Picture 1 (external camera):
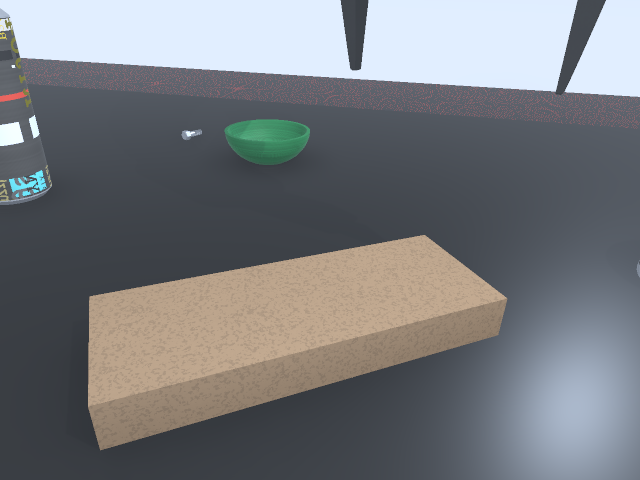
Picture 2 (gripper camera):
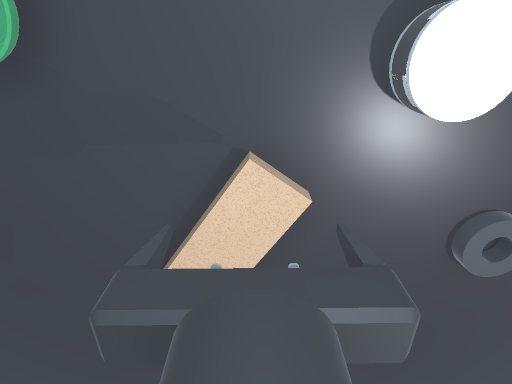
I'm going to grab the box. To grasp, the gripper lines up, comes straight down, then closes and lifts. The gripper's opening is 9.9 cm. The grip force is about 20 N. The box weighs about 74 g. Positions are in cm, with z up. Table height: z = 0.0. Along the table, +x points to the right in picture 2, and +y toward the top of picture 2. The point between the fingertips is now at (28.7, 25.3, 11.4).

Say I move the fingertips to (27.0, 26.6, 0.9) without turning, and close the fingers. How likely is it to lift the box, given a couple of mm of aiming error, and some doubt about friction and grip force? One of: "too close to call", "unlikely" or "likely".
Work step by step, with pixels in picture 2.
Open fingertips: (180, 154) and (290, 153)
Their height above the table: 0.9 cm
Way in: clear.
The fingers overlap it by 1.3 cm from their tips.
They meet a corner or a slope.
That's too steep for friction to hold.
Answer: unlikely

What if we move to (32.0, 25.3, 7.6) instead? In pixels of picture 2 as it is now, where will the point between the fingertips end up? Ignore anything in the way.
(300, 199)

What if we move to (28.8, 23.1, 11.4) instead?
(256, 258)
